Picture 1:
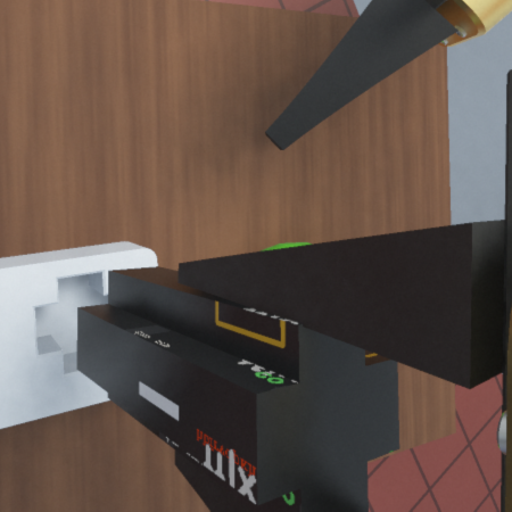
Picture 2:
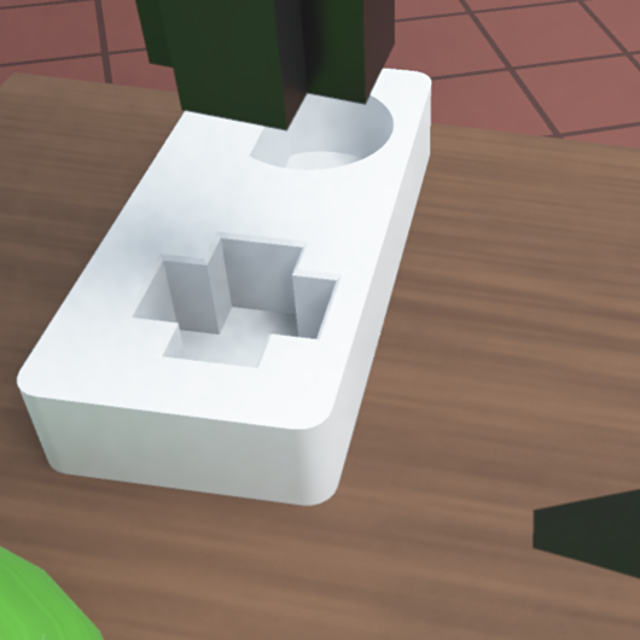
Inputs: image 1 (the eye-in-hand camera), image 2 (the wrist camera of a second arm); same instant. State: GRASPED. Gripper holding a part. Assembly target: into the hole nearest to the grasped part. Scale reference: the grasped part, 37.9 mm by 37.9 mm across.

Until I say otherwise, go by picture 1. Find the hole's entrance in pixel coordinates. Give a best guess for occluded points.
(84, 322)

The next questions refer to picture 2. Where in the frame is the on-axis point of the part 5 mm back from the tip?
(271, 27)

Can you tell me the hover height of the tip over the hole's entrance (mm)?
56.4 mm

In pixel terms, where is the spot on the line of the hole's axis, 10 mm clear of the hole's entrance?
(230, 257)

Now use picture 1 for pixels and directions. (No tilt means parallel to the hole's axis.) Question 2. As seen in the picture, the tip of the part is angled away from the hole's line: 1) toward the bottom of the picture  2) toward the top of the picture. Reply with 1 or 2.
1

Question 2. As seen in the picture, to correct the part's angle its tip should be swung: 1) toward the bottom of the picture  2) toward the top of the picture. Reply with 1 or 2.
2

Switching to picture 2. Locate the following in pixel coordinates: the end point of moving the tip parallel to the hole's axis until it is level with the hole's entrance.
(299, 301)

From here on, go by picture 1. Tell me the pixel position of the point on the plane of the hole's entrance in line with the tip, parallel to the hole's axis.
(81, 290)

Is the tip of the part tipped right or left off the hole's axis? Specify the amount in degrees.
Left, 7 degrees

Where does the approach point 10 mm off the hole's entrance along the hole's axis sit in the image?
(91, 329)

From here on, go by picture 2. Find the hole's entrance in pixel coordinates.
(236, 294)

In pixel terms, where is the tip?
(274, 53)

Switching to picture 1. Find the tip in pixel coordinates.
(133, 329)

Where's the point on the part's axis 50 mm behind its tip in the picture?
(243, 381)

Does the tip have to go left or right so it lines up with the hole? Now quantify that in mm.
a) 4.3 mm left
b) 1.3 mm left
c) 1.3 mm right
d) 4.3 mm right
c

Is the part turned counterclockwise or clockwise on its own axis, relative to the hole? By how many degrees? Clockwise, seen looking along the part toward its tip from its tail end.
Clockwise, 5 degrees

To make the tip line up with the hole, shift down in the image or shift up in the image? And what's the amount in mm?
Down, 13.6 mm

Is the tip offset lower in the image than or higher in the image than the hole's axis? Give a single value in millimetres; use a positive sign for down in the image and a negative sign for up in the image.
-13.6

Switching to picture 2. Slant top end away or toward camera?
away

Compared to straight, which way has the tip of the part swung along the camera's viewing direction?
Away from the camera
